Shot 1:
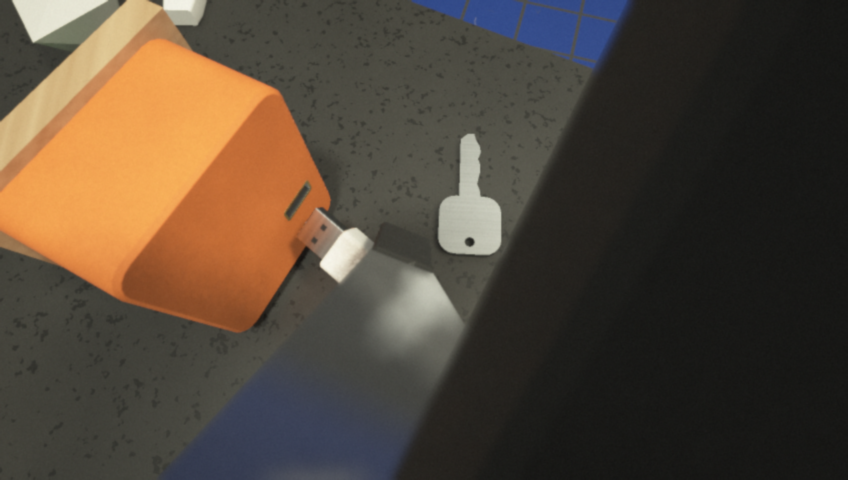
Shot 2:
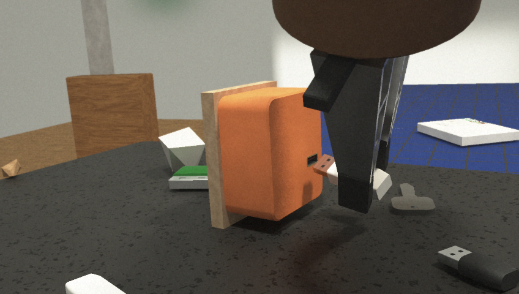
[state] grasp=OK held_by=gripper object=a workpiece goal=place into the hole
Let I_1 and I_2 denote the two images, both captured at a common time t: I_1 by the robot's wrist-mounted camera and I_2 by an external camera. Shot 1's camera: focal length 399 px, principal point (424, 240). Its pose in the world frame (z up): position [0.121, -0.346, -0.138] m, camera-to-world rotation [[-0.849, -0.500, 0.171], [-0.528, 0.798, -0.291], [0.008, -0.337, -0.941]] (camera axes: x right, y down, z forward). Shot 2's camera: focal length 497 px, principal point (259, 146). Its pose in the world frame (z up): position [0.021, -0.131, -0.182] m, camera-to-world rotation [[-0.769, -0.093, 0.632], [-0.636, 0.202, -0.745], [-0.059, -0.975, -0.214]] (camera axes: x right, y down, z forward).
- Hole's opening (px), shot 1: (298, 200)
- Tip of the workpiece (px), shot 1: (308, 221)
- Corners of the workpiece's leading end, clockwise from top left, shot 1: (315, 207), (322, 206), (302, 234), (295, 236)
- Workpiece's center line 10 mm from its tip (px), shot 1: (332, 241)
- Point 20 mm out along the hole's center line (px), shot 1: (351, 227)
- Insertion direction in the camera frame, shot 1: [-0.89, -0.43, 0.15]
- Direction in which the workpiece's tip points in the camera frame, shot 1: [-0.76, -0.64, 0.06]
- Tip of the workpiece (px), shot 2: (319, 162)
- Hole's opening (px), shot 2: (312, 159)
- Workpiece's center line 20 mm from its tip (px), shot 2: (346, 173)
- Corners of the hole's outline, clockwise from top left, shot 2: (307, 158), (317, 153), (317, 161), (307, 166)
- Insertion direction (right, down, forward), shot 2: [-0.82, -0.08, 0.57]
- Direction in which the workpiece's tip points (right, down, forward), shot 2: [-0.68, -0.26, 0.68]
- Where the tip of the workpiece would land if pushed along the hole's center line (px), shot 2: (308, 161)
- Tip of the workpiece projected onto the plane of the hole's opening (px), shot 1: (290, 212)
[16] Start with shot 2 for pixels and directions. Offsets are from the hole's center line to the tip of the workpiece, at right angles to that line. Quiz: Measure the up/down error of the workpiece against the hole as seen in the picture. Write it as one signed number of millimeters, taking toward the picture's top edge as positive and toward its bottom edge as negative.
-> -1.4 mm
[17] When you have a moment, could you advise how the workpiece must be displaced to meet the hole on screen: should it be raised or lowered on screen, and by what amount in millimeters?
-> Raised, 1.4 mm
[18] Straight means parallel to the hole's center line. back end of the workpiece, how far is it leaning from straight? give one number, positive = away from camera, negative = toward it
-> -9°
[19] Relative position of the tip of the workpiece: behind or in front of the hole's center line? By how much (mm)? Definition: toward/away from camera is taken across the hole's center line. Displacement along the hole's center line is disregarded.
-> 4.3 mm in front
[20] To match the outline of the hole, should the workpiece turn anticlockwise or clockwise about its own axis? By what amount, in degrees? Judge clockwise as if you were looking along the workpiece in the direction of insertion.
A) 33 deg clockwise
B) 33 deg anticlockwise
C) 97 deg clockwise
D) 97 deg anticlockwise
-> A
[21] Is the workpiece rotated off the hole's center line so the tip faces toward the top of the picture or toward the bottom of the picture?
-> Up
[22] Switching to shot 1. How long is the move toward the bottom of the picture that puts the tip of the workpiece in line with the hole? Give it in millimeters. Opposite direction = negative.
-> -4.4
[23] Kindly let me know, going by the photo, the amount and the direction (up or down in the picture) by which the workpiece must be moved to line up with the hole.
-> Up, 4.4 mm
